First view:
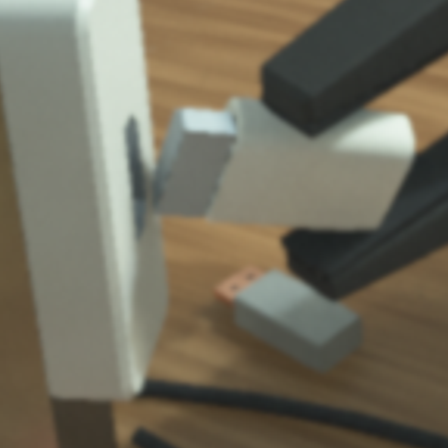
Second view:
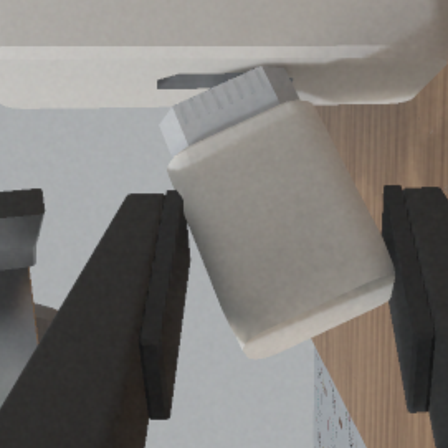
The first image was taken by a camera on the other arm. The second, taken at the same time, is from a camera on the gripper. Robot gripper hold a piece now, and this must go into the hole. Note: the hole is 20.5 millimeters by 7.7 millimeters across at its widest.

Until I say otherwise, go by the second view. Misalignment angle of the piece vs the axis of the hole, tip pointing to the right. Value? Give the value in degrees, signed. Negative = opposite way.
-18

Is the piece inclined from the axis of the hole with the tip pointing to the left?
Yes

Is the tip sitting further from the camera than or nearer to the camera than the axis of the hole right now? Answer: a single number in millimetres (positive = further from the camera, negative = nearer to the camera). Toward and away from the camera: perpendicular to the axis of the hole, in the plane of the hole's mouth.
-4.1

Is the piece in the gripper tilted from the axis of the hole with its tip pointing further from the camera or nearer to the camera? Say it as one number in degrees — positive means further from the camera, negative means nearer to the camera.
20

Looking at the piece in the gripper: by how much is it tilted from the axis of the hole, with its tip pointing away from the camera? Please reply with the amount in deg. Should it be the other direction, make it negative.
20

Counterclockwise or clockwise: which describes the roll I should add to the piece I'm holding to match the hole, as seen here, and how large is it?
Clockwise, 16°.

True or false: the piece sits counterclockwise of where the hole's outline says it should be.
True.

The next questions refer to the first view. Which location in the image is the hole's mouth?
(136, 175)

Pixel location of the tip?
(166, 156)

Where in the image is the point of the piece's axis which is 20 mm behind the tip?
(289, 165)

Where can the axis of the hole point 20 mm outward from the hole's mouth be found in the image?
(266, 179)

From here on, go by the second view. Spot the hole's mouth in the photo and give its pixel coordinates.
(225, 81)

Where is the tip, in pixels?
(222, 97)

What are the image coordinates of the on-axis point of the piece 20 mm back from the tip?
(273, 209)

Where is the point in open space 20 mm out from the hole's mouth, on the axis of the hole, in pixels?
(232, 211)

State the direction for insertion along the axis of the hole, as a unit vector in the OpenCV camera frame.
[-0.06, -0.98, 0.19]

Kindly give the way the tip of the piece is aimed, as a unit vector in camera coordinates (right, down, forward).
[-0.38, -0.79, 0.47]

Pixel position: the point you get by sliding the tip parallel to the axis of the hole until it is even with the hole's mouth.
(221, 72)

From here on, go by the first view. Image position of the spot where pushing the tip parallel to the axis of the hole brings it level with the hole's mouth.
(142, 155)
